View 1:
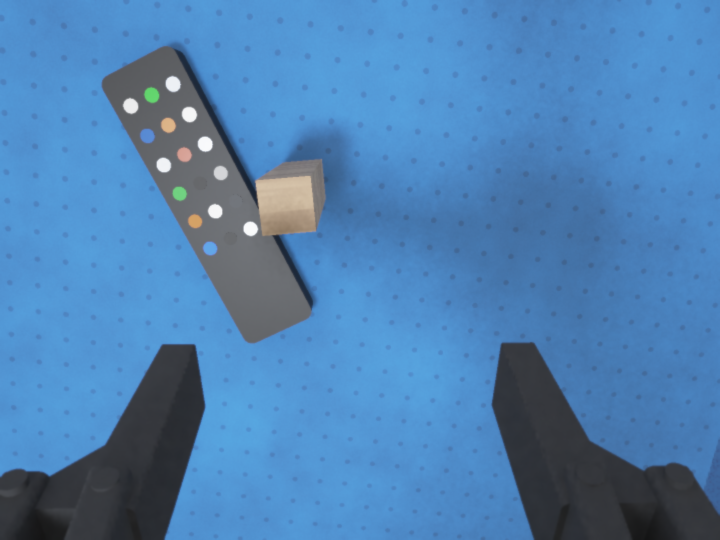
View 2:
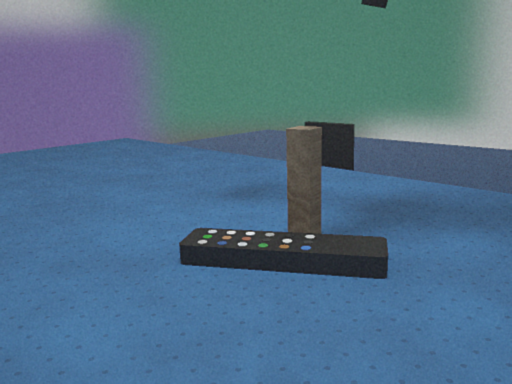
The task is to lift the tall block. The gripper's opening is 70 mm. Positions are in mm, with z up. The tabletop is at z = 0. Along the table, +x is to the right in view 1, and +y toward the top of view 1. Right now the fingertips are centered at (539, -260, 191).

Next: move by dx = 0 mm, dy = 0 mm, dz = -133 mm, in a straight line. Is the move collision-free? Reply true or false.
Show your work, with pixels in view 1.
Path of the gripper's tip: (349, 376) to (348, 253)
Height above the table: 191 mm to 58 mm
Nothing is in the way.
Answer: true
